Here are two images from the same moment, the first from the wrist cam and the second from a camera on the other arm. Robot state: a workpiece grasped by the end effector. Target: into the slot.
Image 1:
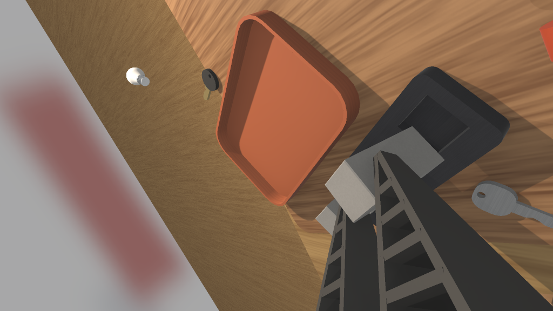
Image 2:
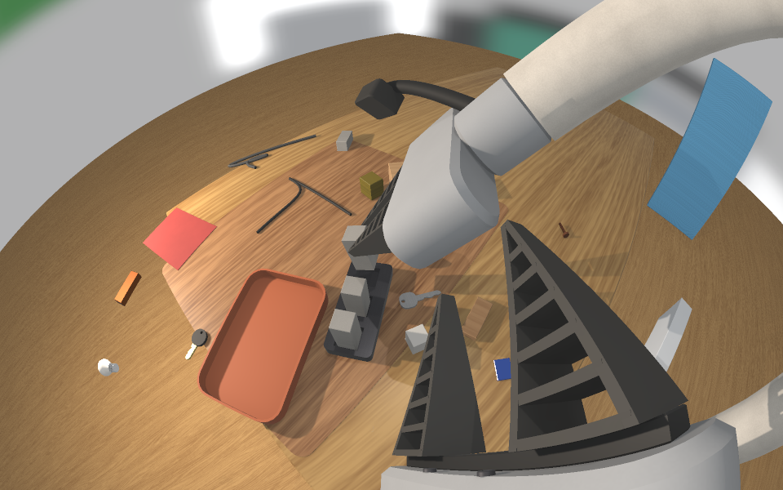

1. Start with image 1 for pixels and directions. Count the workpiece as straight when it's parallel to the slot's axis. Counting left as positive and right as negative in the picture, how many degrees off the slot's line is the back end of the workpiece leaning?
11°
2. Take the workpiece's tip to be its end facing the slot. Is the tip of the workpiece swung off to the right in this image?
Yes.
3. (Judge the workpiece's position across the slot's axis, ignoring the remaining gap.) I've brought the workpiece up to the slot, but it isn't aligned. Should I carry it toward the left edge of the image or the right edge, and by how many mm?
The left edge, 3.2 mm
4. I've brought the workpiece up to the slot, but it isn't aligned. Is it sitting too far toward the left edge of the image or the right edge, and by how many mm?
The right edge, 3.2 mm
